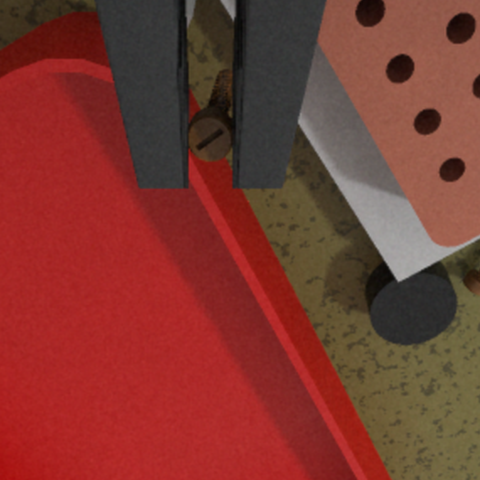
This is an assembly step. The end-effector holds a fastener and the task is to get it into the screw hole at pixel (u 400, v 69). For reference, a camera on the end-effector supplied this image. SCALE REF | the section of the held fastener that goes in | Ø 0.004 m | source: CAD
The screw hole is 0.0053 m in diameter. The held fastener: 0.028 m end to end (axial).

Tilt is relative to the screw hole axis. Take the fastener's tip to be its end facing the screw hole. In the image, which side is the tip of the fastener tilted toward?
Right

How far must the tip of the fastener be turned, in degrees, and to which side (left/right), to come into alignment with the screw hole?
4.9 degrees, left

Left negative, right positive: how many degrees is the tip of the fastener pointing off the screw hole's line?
4.9°

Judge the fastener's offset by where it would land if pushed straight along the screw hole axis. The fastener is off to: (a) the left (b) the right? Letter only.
a

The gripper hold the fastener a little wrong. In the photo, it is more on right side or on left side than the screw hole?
Left side

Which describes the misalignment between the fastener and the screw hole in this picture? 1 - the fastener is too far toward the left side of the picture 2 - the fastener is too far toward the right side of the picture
1
